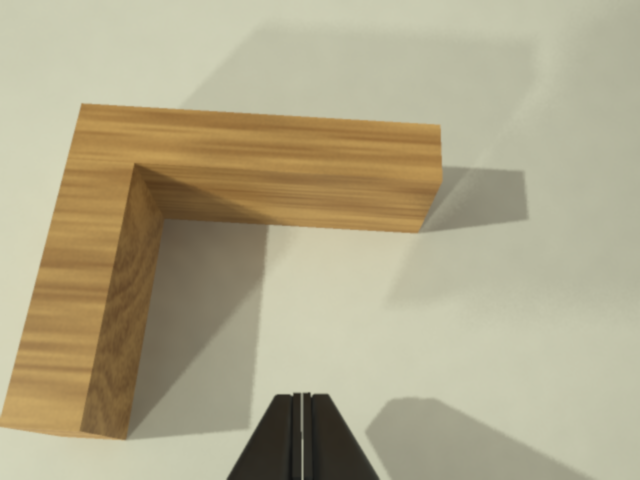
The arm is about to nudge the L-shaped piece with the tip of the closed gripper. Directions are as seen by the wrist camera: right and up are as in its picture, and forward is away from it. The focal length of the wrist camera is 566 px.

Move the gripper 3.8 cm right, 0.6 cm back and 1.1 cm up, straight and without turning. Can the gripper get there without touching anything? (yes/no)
yes

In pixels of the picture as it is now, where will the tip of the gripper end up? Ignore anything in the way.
(488, 364)

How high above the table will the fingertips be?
3.5 cm
